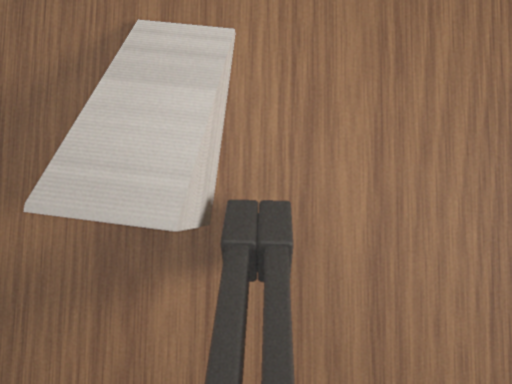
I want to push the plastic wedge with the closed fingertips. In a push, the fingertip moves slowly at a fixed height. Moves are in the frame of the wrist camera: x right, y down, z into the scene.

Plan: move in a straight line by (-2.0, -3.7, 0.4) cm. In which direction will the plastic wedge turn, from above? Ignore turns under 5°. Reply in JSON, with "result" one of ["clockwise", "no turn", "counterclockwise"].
{"result": "counterclockwise"}

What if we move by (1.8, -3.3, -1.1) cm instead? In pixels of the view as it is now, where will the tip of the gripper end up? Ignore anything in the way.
(319, 113)

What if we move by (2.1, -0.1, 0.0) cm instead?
(320, 218)

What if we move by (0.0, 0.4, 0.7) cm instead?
(258, 228)

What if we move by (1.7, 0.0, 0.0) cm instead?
(308, 220)
